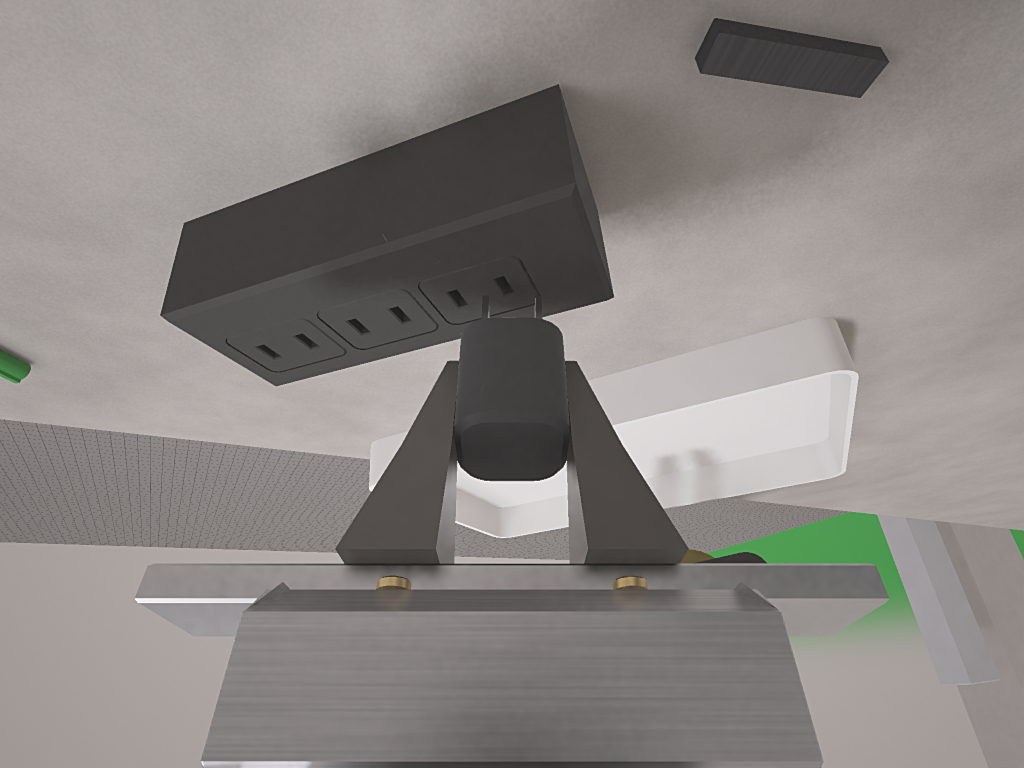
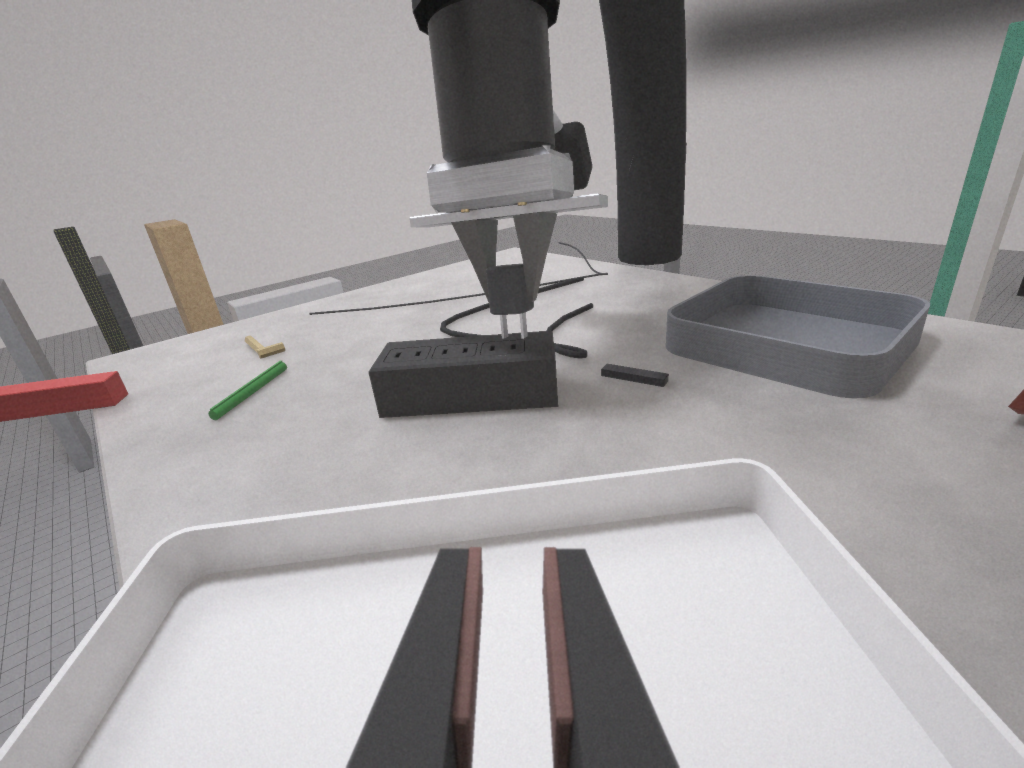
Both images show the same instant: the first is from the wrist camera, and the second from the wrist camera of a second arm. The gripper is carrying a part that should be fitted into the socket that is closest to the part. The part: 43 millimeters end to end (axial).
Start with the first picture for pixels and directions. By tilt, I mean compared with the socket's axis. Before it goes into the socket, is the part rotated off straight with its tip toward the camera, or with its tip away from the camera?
It's rotated with its tip away from the camera.
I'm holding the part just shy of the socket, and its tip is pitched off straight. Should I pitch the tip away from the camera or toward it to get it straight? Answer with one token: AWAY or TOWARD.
TOWARD
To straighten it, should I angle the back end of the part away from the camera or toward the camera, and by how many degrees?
Away from the camera, 10 degrees
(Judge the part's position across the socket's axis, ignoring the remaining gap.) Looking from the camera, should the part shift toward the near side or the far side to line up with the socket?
Far side
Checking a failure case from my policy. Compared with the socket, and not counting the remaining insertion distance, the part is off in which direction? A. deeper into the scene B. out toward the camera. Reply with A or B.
B
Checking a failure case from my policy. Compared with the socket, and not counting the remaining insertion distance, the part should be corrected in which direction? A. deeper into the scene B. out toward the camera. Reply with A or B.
A
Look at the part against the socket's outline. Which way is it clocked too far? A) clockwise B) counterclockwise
A
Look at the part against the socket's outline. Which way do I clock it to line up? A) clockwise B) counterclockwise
B
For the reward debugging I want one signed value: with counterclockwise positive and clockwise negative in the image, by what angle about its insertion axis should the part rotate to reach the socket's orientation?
20°
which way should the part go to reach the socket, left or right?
left
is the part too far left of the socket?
no
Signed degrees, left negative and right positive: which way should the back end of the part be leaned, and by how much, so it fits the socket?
+4°
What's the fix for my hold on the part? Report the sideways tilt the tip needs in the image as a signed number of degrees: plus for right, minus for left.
-4°
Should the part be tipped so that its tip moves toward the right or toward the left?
Its tip should move toward the left.
